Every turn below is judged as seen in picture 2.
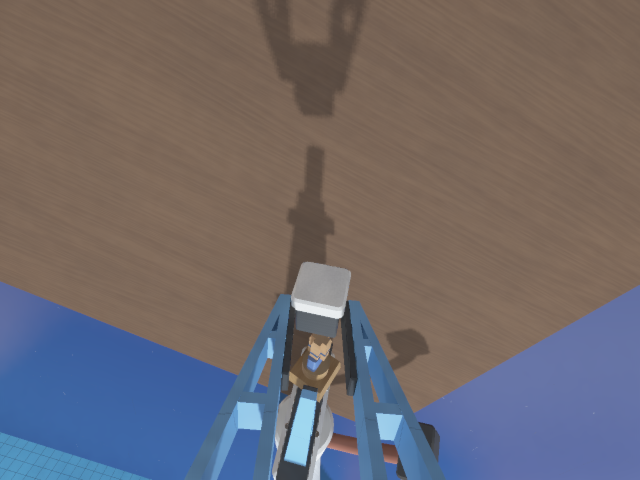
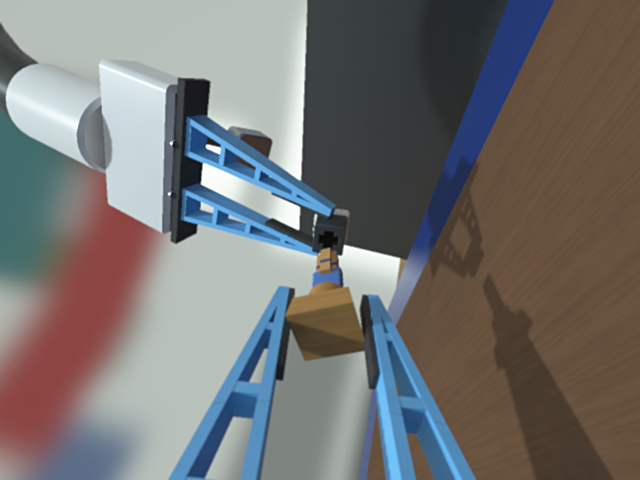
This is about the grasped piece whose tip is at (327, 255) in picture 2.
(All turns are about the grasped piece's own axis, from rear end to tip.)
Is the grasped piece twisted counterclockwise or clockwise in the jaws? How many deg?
Counterclockwise, 21°
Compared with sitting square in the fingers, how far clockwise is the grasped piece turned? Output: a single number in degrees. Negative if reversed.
-21
